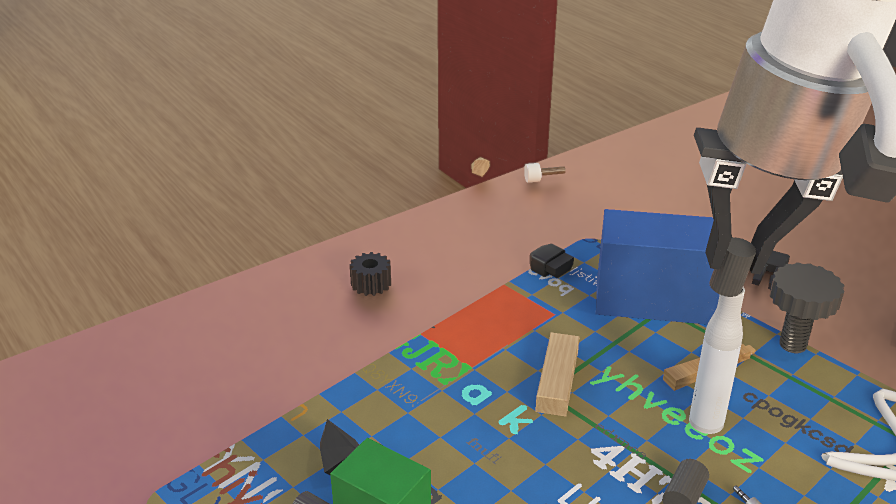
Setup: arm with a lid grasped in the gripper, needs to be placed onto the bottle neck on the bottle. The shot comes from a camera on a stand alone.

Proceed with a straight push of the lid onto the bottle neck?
Not yet. Tilt the lid's tail end 7° left, pivoting on its bottom. Shift the lid 4.7 mm right and 1.9 mm away from the camera. Then push it straight on.
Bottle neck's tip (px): [733, 288]
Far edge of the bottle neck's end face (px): [734, 281]
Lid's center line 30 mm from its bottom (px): [739, 247]
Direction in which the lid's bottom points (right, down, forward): [-0.11, 0.79, 0.60]
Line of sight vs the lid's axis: 55°
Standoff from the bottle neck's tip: 1.3 mm
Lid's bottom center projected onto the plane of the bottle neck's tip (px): [724, 288]
